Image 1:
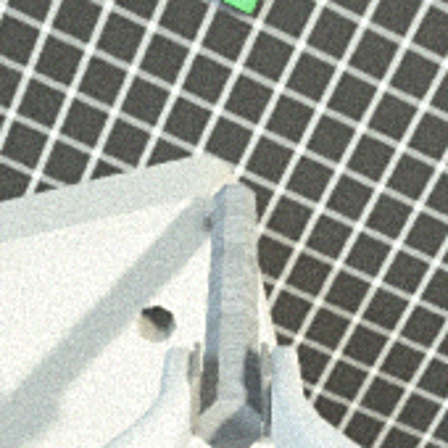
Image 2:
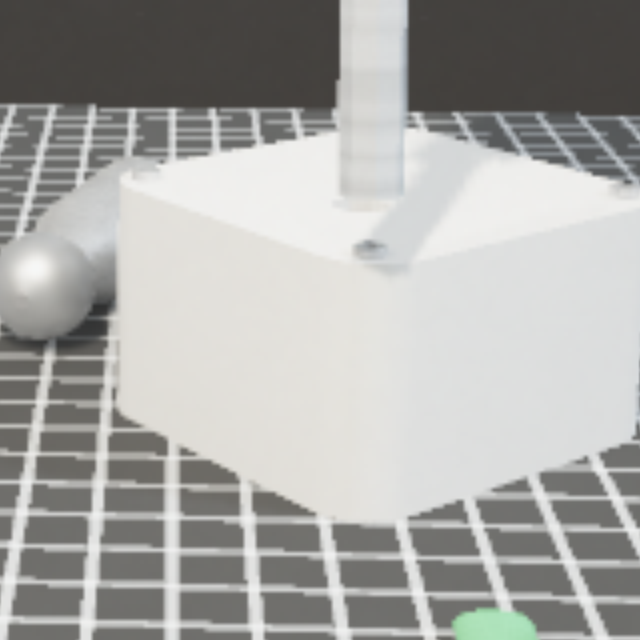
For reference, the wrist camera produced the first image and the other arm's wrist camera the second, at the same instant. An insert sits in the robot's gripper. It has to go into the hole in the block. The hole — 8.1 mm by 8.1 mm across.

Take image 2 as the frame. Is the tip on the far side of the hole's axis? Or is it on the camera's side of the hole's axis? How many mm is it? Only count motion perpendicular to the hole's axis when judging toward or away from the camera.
camera's side, 32.6 mm
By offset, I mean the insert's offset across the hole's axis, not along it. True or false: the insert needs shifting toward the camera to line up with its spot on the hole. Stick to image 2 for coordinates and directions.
False
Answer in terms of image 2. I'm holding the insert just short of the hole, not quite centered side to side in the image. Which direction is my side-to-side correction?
Leftward.
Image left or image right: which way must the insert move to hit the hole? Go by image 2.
Image left
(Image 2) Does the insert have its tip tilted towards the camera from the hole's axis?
yes
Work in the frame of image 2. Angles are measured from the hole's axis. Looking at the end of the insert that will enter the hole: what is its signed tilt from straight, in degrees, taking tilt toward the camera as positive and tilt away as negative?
5°
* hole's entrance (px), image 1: (156, 324)
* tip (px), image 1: (234, 203)
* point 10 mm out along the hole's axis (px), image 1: (153, 342)
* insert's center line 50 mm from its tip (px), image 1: (232, 320)
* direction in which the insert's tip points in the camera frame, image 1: [0.01, -0.47, 0.88]
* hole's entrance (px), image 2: (360, 204)
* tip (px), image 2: (370, 194)
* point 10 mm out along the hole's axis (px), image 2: (363, 137)
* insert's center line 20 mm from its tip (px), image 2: (373, 38)
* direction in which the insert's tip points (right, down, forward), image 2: [0.01, 0.99, 0.14]
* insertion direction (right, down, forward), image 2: [0.00, 0.97, 0.23]
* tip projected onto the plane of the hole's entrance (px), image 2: (367, 273)
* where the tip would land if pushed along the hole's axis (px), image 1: (233, 188)
